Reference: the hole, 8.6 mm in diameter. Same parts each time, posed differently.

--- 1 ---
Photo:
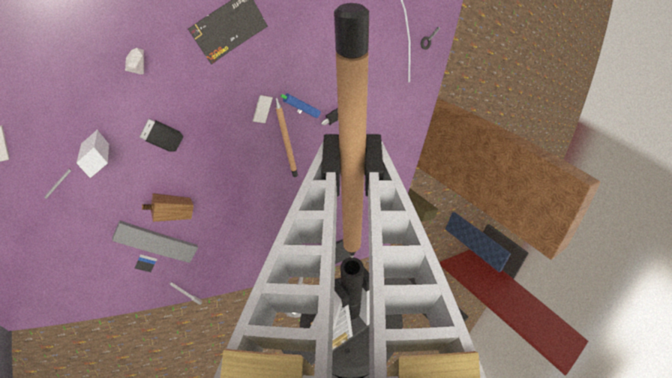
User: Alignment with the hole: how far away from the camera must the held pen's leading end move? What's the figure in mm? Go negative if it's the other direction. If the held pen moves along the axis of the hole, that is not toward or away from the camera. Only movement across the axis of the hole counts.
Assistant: 0
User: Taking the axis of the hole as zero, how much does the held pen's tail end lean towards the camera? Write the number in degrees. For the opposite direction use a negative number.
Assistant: 0
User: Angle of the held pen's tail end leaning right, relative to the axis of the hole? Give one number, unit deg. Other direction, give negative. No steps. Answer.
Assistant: 0
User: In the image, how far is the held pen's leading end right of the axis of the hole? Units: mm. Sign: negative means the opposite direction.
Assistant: 0

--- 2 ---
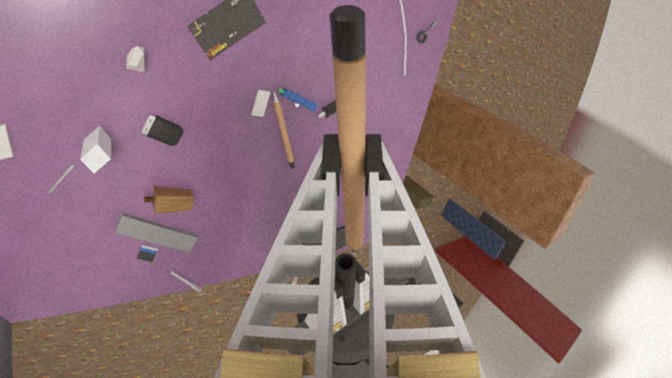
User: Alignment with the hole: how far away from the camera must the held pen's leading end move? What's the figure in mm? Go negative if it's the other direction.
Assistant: 6
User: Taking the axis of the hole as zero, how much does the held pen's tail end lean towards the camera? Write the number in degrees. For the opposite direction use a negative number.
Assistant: -1
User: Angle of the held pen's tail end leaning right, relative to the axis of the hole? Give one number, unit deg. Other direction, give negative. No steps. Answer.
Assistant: -2
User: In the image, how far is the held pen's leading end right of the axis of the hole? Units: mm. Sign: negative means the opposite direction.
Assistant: 5

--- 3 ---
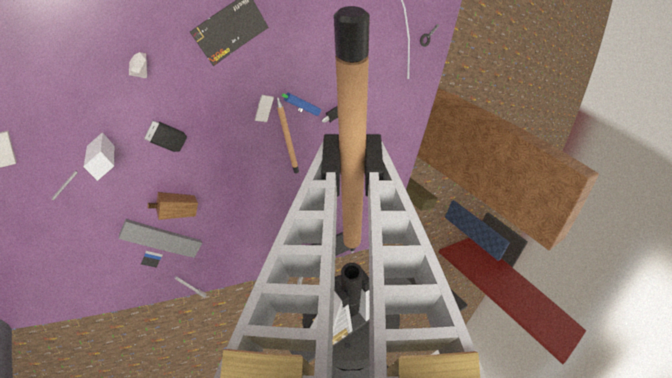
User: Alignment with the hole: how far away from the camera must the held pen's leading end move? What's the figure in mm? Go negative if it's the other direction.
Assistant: 0
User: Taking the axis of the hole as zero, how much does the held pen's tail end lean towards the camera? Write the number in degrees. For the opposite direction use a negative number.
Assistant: 0
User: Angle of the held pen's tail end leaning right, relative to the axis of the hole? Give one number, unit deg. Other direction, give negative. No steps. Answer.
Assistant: 0
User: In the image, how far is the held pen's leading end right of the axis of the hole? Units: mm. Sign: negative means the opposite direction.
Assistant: 0

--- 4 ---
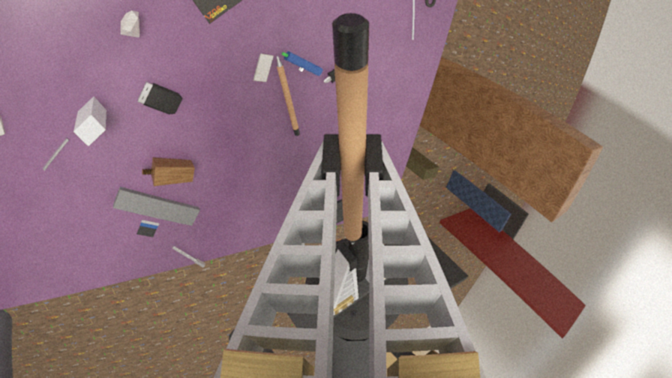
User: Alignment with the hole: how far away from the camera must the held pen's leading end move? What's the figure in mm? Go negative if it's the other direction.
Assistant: 7
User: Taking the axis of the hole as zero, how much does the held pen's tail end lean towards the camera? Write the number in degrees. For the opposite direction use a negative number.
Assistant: -1
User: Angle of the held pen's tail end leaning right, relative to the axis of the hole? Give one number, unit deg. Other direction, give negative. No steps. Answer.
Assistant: 0
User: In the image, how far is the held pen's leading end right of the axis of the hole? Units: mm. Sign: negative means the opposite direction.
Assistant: -4

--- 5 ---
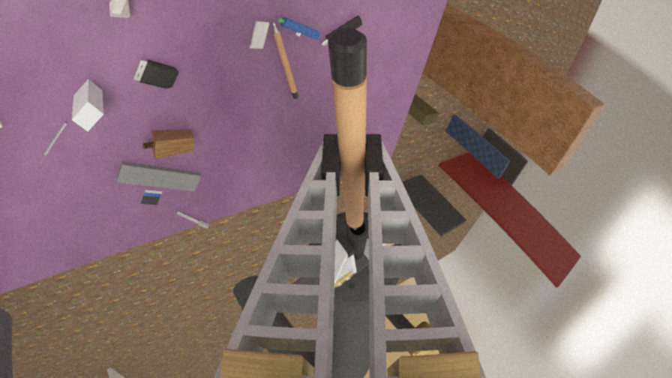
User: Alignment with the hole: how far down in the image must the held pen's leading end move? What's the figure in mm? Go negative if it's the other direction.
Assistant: -3
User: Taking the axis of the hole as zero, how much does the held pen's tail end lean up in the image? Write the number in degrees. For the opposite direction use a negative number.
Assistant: 5
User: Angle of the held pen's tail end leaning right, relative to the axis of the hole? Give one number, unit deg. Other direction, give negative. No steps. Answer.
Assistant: -1
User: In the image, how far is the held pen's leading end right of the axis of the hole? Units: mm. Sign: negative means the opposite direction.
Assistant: -2

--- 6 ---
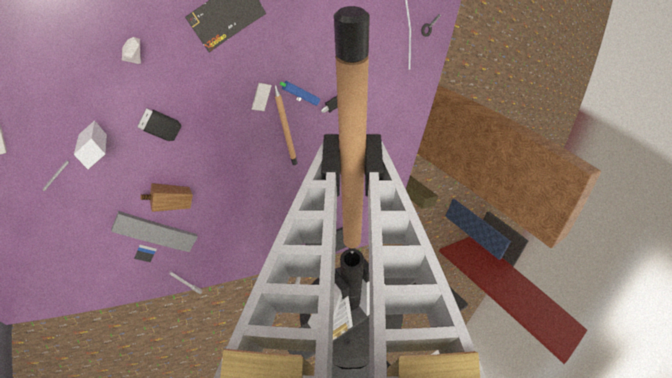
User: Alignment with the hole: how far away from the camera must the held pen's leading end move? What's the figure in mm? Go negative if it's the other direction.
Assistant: 0
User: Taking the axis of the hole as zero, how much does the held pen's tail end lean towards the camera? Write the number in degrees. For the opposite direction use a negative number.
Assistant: 0
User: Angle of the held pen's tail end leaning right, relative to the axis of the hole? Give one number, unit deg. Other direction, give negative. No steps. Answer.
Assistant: 0
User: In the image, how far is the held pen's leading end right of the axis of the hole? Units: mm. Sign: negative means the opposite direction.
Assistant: 0

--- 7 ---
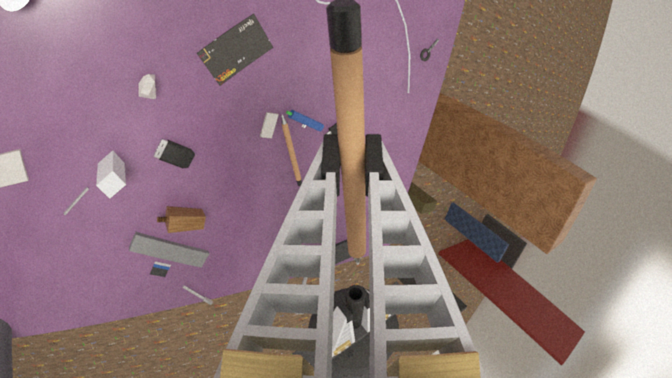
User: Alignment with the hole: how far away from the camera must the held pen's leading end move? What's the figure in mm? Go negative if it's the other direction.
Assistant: 2
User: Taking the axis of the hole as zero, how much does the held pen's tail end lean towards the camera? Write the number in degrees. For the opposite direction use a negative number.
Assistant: -5
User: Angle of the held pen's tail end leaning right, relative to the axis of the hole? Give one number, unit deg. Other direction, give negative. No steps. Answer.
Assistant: -2
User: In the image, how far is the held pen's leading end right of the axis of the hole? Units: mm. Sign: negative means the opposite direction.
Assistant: 0

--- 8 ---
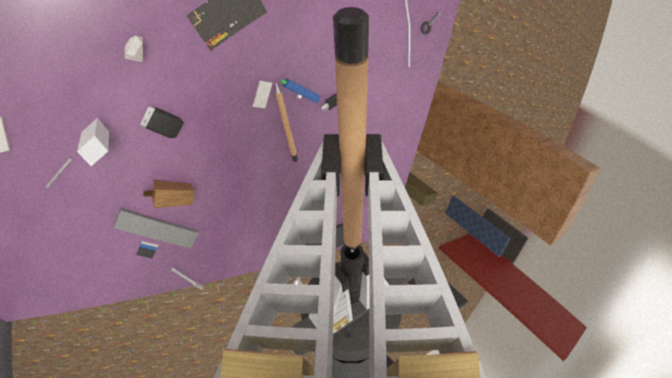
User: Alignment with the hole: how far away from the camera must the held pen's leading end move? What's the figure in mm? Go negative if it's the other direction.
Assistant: 4
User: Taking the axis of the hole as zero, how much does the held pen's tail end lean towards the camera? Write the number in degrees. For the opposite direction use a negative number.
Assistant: 0
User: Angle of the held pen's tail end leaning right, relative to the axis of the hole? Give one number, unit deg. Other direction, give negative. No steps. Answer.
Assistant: 0
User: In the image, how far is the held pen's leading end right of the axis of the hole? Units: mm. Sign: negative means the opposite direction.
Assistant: 0
